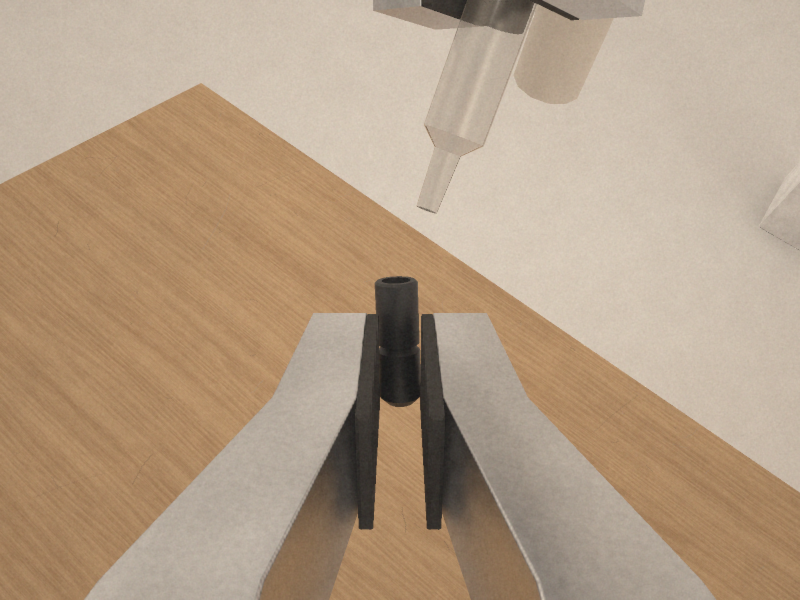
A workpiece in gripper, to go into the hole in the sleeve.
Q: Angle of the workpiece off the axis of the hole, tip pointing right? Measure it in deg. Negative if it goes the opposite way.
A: -22
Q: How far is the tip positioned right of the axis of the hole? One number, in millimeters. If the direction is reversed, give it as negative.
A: 6.0
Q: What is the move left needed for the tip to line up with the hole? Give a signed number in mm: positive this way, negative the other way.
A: 6.0
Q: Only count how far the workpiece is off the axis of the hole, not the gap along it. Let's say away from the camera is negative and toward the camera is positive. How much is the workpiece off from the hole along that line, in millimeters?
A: -3.0 mm
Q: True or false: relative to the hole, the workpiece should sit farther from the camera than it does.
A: False
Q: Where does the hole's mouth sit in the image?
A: [396, 280]
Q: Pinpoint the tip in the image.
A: [426, 209]
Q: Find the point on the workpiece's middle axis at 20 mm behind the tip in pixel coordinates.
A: [466, 101]
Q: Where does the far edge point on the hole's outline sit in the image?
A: [396, 277]
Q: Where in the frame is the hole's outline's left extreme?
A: [381, 280]
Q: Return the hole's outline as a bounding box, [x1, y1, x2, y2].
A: [381, 277, 410, 283]
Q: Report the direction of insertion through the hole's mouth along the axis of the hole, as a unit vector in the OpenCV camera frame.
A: [0.04, 0.97, 0.25]
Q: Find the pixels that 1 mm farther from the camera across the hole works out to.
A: 1.2
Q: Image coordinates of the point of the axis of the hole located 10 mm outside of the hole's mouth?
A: [393, 225]
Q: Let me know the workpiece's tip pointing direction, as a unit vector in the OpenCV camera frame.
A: [-0.33, 0.91, 0.24]
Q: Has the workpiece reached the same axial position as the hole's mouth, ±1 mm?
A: no
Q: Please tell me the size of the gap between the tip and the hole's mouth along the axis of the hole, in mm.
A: 12.3
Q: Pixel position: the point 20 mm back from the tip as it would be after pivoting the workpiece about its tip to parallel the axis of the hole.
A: [423, 94]
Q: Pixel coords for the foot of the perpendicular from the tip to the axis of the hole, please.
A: [393, 212]
